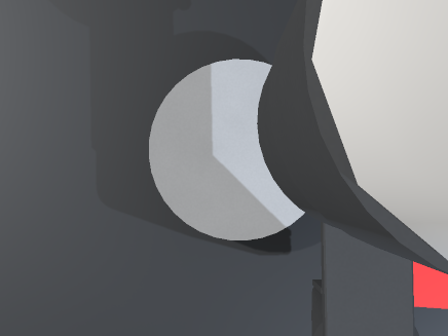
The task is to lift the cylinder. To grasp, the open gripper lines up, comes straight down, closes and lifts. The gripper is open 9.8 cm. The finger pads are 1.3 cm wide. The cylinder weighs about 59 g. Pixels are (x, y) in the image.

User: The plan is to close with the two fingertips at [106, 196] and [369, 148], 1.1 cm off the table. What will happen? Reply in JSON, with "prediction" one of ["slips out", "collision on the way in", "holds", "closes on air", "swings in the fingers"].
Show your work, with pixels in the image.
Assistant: Way in: clear.
The fingers overlap it by 0.9 cm from their tips.
Width at the pads: 6.4 cm
Once gripped, the pads press on it about 5° from head-on.
Weight: about 59 g
Center of mass: [238, 150], 0.8 cm horizontally from the middle of where it's gripped
The pads can hold that.
Answer: {"prediction": "holds"}
